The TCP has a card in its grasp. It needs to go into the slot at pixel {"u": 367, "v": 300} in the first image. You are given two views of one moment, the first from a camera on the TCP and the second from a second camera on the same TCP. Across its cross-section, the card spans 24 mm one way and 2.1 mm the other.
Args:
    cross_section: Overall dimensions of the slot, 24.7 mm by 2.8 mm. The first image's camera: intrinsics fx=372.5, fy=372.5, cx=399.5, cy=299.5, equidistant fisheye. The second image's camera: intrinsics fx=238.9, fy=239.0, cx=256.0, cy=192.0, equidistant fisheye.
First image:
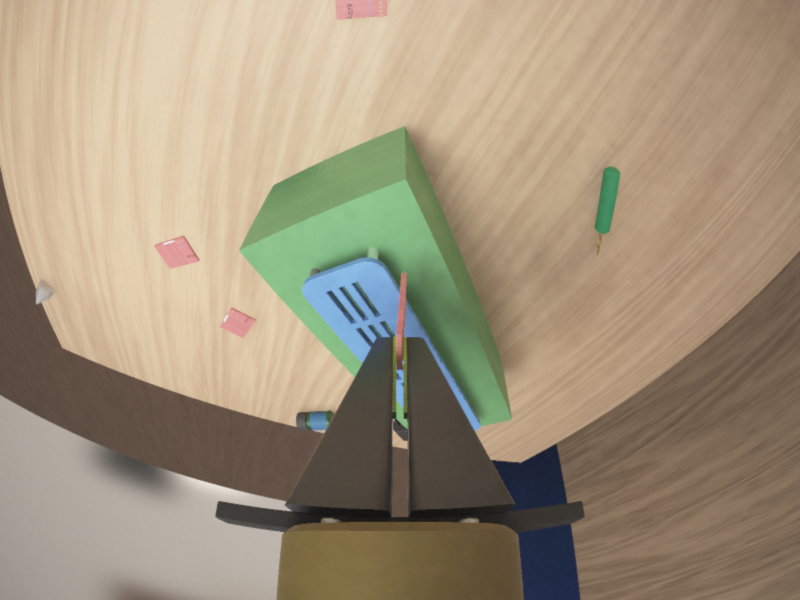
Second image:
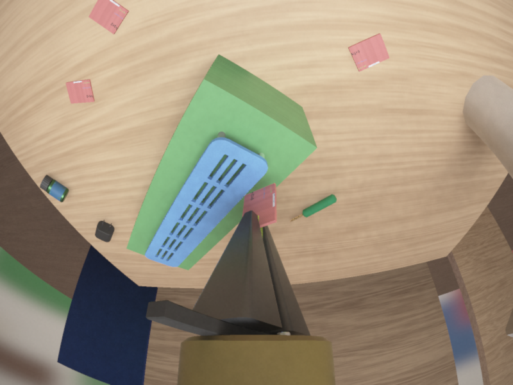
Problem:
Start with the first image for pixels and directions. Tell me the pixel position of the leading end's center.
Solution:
(403, 292)

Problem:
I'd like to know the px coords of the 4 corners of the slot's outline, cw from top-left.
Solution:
(351, 284), (357, 282), (381, 316), (376, 317)

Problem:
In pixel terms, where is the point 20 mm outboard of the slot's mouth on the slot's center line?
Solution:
(364, 334)

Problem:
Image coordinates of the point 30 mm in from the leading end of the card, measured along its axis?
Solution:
(399, 349)

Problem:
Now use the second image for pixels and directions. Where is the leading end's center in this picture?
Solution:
(260, 190)

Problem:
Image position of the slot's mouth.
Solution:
(234, 176)

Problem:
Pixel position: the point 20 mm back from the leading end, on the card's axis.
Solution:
(258, 212)

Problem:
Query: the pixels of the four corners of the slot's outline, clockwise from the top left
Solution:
(242, 163), (246, 165), (227, 188), (224, 186)

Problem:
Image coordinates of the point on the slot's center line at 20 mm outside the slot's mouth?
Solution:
(233, 198)

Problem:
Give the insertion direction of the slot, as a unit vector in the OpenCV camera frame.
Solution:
[-0.01, -0.72, 0.69]

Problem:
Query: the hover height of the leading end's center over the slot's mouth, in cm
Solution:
0.39 cm

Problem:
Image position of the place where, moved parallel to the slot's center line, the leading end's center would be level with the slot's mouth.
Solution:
(259, 186)

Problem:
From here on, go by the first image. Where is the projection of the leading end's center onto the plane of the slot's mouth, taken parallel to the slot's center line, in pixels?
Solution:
(403, 286)

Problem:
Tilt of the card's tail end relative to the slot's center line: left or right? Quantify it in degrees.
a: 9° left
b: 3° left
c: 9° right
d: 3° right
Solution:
b

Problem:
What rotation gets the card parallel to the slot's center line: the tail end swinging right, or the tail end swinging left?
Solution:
right

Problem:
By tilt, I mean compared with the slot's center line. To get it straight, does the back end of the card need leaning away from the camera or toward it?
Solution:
Toward the camera

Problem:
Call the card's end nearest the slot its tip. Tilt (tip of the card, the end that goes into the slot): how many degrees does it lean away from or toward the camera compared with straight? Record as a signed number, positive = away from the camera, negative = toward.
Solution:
-2°

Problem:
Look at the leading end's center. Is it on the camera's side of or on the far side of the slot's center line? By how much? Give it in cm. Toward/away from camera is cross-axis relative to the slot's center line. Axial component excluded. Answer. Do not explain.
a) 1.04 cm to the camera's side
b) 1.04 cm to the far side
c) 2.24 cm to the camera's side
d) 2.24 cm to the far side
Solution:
a

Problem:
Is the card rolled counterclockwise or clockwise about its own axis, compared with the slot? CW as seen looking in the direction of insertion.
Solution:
clockwise

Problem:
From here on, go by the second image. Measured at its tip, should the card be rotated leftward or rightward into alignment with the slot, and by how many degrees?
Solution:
Leftward, 3°

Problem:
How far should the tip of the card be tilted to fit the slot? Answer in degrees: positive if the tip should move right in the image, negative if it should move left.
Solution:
-3°

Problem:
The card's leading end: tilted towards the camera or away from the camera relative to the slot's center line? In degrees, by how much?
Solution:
away, 2°
